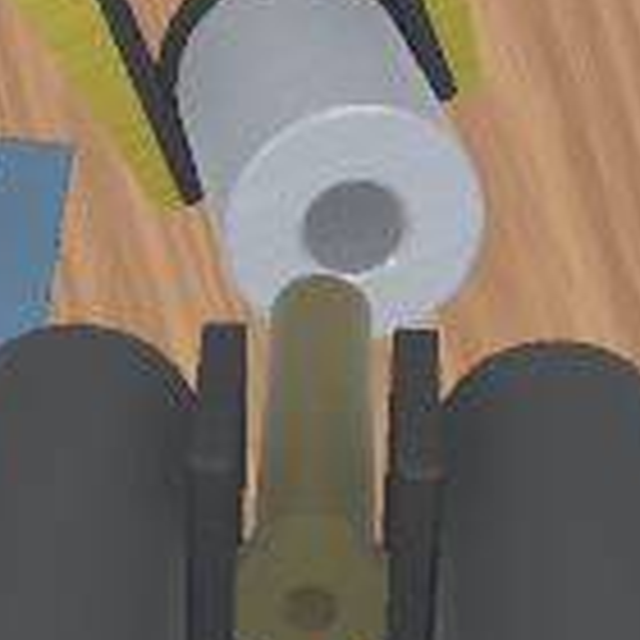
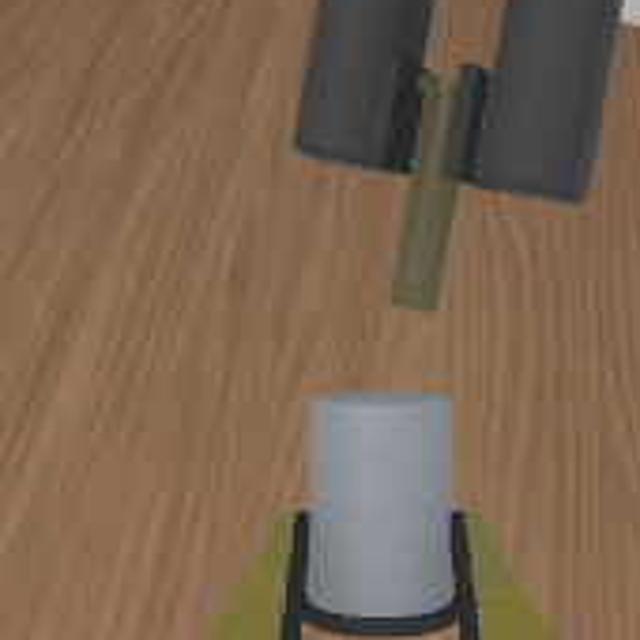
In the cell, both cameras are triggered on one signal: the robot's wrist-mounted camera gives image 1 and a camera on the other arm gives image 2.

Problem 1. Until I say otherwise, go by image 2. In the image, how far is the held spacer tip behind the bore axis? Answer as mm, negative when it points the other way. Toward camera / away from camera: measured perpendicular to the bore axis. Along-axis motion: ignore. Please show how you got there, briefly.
Image 2: tip at (411, 308), bore at (379, 397)
Image 1: tip at (320, 320), bore at (355, 231)
Let g be the gap along the axis, d the offset away from image 2's camera, and s the offset to the right in image 2
s ≈ 4.2 mm
In image 2 it looks 11.3 mm out along the axis: 1.0 g + 0.08 d = 11.3
In image 1 it looks 4.2 mm out along the axis: 0.49 g + 0.87 d - 0.03 s = 4.2
Solving: g = 11.4 mm, d = -1.5 mm
=> -1.5
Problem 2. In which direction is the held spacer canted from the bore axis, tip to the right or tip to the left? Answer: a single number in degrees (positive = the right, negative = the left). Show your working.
Tip at (411, 308)
20 mm back along its center line: (439, 155)
If it were straight, that would be at (411, 154)
The difference has a component of 28.1 px to the right
At about 7.65 px/mm, that's 28.1 / 7.65 = 3.7 mm
Its back end leans asin(3.7 / 20) = 11° that way, so its tip points to the left
=> -11
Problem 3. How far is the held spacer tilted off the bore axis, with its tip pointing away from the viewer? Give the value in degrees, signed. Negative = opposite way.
4
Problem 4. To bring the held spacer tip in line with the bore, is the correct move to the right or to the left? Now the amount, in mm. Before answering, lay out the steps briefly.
Tip at (411, 308), bore at (379, 397)
Gap along the axis ≈ 11.4 mm
Pushed straight in, it lands at (412, 397)
Its miss has a component of 32.6 px to the right
Scale that way ≈ 7.73 px/mm
Offset = 32.6 / 7.73 = 4.2 mm
=> 4.2 mm left
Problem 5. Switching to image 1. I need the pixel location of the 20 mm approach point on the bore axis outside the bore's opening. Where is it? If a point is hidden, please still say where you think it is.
(419, 383)
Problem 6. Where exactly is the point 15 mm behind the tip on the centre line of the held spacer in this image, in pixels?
(316, 450)
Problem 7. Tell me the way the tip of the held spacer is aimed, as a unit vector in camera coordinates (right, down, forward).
[0.02, -0.55, 0.84]
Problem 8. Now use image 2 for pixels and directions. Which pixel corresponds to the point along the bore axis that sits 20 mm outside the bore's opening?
(379, 242)
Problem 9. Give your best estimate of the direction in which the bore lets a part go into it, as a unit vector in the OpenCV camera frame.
[0.00, 0.99, -0.10]
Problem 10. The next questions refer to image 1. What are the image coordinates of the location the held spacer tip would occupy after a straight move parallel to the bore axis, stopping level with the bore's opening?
(290, 237)
